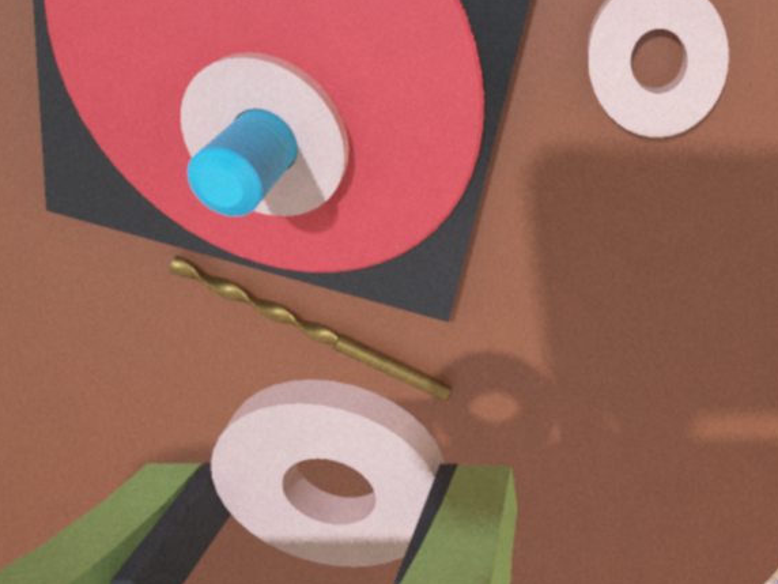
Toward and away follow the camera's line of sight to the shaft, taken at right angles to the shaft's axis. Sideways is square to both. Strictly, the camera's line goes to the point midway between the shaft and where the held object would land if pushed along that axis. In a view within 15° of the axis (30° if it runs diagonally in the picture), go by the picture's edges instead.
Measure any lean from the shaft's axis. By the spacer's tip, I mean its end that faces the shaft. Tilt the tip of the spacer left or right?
Left
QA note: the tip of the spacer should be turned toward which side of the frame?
Left
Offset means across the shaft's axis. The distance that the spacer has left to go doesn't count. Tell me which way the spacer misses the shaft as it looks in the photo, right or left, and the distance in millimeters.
Right, 27 millimeters
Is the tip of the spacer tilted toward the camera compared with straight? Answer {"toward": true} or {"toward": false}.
{"toward": true}
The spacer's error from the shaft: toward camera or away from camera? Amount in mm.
Away from camera, 4 mm.
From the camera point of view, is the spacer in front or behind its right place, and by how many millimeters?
Behind, 4 mm
